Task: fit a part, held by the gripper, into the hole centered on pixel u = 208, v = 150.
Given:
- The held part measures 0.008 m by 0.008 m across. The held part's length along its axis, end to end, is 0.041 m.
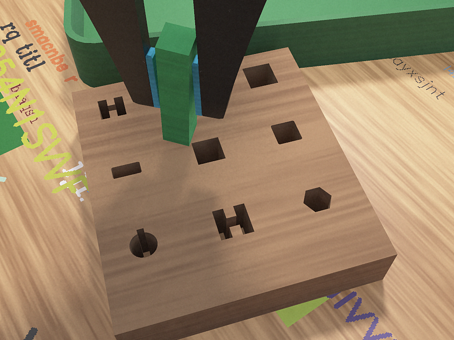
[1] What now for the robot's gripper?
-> Swing the part's top 3° left and 8° farther from the camera, pivoting on its tip. Turn it 31° counterclockwise, as seen from its top. Move the part 8 mm right and 5 mm closer to the camera. Then guide it straight in.
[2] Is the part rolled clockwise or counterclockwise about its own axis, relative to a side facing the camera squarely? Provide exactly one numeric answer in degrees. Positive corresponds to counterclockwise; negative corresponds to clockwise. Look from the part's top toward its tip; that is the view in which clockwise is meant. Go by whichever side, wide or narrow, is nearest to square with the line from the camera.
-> -19
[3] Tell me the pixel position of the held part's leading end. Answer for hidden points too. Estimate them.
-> [180, 131]
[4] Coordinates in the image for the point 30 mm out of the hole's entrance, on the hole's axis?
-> [204, 79]
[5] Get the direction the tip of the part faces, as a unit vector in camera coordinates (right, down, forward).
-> [-0.06, 0.46, 0.88]
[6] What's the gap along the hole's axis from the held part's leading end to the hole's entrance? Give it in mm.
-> 4 mm
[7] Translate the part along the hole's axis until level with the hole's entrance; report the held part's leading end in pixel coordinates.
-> [181, 140]
